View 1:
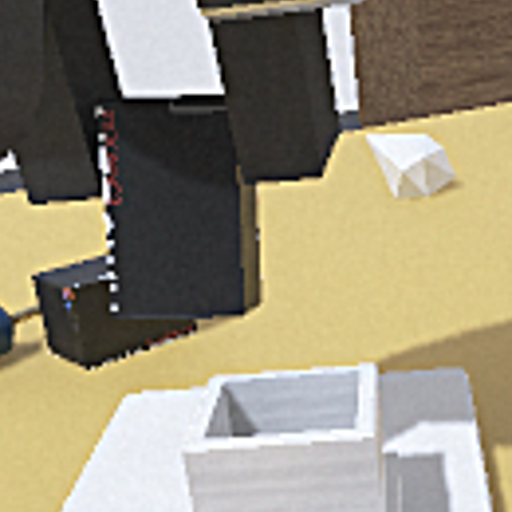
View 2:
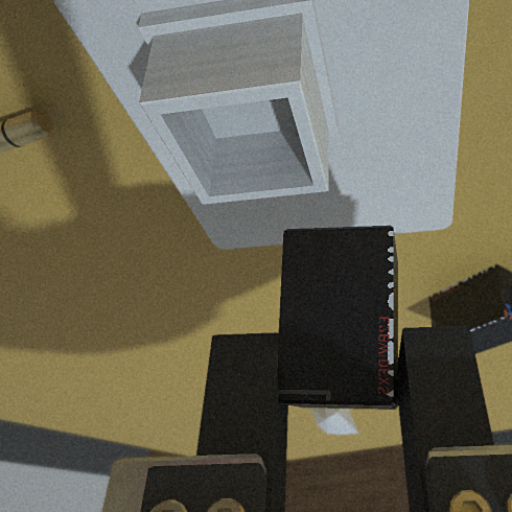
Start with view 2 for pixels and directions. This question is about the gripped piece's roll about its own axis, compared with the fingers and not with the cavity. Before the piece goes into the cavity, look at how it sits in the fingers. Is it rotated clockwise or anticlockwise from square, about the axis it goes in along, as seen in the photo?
It's rotated anticlockwise from square.

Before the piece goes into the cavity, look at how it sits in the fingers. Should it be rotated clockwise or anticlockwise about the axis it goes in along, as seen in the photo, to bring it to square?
It should be rotated clockwise.

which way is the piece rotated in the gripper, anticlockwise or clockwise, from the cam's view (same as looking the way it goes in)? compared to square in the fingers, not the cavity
anticlockwise

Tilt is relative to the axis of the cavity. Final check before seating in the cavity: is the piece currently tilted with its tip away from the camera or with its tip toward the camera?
It is tilted with its tip 14° toward the camera.

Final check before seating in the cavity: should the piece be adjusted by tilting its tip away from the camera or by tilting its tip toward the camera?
It should be adjusted by tilting its tip 14° away from the camera.

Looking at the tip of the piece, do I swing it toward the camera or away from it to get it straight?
Away

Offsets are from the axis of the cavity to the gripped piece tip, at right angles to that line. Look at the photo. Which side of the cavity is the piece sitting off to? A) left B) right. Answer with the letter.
B

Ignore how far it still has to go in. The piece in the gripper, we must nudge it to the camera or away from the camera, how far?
To the camera, 16 mm.

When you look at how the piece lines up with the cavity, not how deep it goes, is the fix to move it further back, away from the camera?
No
